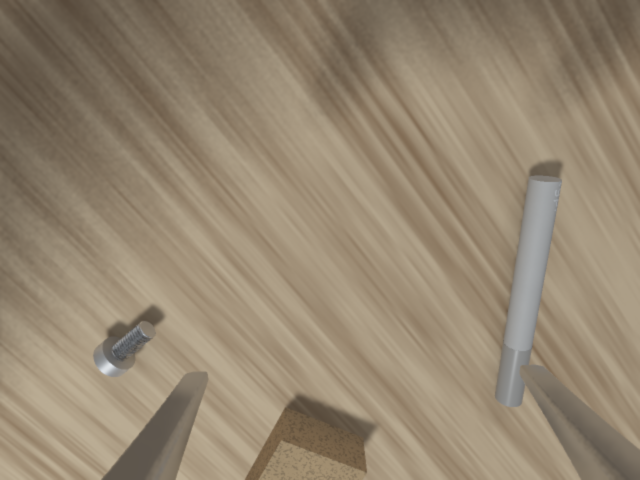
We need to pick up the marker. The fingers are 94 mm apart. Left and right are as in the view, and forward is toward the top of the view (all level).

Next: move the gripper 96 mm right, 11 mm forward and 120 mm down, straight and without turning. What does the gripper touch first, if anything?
Nothing

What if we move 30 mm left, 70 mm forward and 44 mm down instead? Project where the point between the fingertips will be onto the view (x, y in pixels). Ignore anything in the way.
(269, 121)

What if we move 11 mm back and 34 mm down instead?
(354, 343)

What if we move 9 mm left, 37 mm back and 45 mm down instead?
(330, 380)

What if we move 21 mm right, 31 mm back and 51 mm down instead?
(399, 361)

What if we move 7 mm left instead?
(339, 373)

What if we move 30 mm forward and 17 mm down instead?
(361, 260)

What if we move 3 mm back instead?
(362, 380)
